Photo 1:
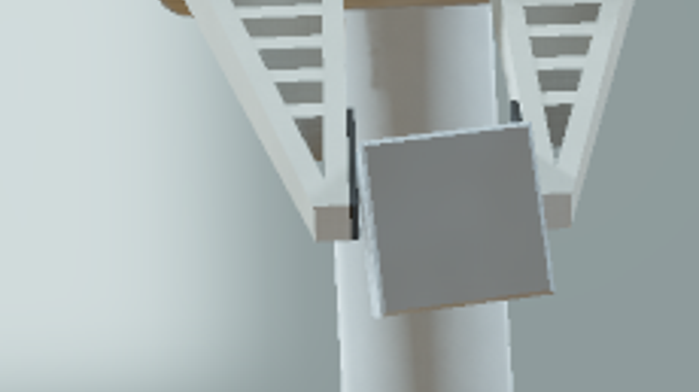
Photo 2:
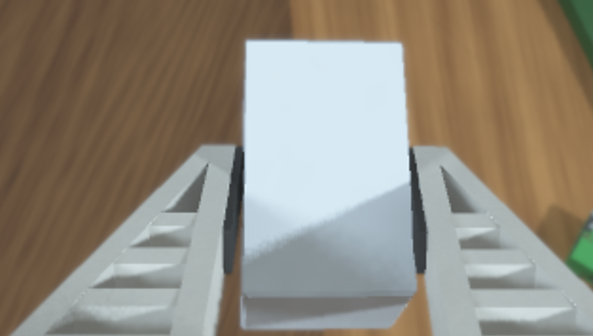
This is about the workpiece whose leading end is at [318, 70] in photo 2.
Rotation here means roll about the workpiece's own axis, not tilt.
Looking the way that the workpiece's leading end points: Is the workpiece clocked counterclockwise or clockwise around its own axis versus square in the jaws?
clockwise

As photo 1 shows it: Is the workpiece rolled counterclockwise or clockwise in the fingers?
counterclockwise

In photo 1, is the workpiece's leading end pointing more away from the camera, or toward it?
toward

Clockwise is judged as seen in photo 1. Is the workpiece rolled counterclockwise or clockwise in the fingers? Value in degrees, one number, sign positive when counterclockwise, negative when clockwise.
4
